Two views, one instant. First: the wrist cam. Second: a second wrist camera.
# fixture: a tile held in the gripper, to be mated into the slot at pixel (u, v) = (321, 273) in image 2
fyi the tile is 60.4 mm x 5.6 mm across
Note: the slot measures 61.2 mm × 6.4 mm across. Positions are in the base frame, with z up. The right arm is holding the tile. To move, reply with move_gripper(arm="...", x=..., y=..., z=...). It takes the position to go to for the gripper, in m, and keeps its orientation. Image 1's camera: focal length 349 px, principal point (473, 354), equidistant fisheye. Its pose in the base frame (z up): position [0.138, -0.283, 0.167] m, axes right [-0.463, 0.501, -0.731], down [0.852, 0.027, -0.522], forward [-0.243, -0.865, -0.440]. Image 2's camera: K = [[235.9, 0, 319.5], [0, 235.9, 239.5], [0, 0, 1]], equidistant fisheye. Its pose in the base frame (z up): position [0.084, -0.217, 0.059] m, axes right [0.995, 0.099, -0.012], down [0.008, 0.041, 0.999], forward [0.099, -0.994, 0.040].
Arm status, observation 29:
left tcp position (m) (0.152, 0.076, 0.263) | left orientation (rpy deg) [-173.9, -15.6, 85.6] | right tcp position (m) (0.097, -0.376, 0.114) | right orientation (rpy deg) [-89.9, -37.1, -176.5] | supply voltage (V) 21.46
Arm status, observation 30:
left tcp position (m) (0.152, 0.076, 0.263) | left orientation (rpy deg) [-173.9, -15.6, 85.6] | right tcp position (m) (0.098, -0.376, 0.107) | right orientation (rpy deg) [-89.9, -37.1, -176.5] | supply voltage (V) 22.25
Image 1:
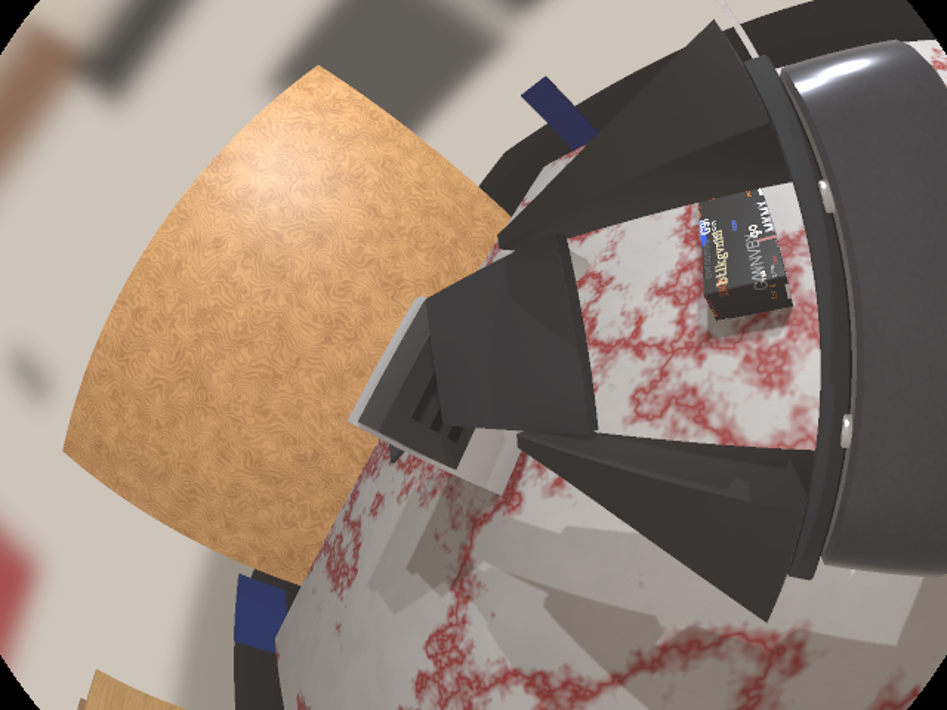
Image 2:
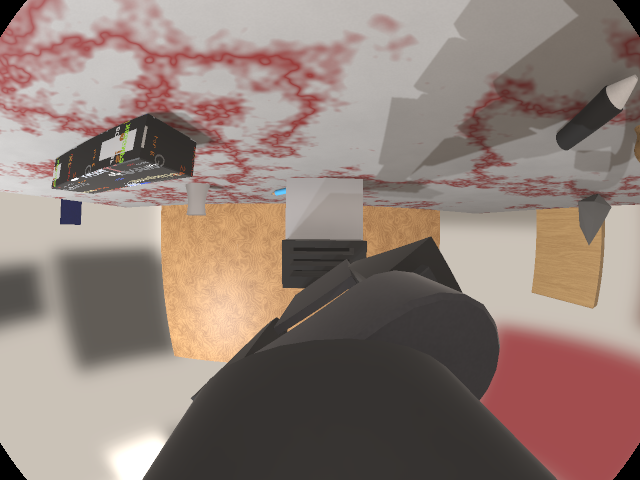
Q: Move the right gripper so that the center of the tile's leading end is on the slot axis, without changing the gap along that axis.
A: move_gripper(arm="right", x=0.097, y=-0.376, z=0.102)

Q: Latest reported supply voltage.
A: 22.25 V
